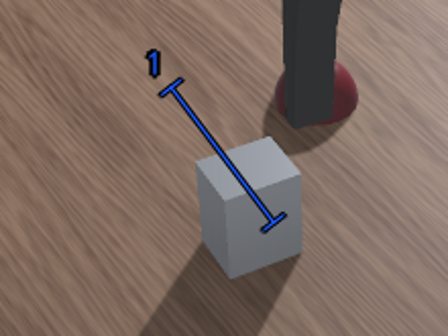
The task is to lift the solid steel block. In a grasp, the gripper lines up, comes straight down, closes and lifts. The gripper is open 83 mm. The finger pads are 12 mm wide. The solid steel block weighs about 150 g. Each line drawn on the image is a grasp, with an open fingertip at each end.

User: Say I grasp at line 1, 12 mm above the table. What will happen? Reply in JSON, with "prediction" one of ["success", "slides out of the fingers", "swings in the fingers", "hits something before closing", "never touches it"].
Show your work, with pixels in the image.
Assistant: Open fingertips: (171, 87) and (273, 222)
Way in: a finger hits the solid steel block at (288, 167).
Answer: {"prediction": "hits something before closing"}
